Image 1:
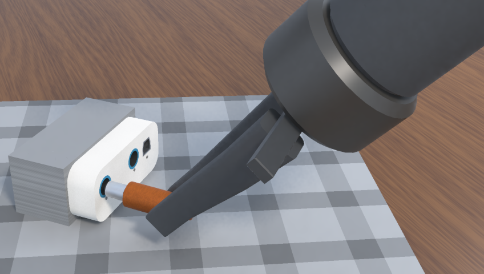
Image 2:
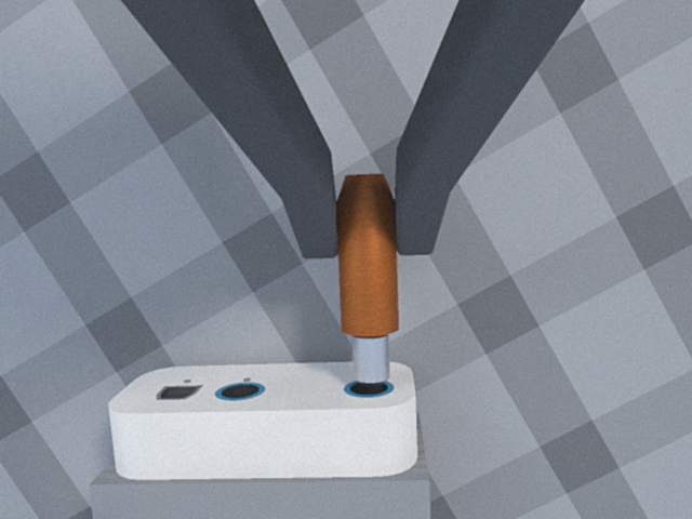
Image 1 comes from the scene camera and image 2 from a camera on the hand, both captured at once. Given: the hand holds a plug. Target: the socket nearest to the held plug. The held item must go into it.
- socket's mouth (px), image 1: (105, 186)
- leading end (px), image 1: (107, 188)
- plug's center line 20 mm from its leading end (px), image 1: (138, 196)
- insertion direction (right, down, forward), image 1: [-0.94, -0.20, 0.29]
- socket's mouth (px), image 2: (368, 388)
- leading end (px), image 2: (371, 381)
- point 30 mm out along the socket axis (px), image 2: (363, 273)
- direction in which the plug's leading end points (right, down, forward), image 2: [0.04, 0.99, 0.12]
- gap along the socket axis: 2 mm
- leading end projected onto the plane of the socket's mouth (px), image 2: (372, 388)
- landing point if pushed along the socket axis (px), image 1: (104, 187)
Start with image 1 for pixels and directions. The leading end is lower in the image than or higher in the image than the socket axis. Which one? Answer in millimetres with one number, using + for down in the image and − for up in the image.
1
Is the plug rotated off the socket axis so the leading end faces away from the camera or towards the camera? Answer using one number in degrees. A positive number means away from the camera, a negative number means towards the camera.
0
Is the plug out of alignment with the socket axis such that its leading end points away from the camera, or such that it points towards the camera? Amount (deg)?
0 degrees
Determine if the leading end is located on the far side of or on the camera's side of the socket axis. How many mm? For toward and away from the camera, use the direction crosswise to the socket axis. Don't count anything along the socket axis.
1 mm to the camera's side
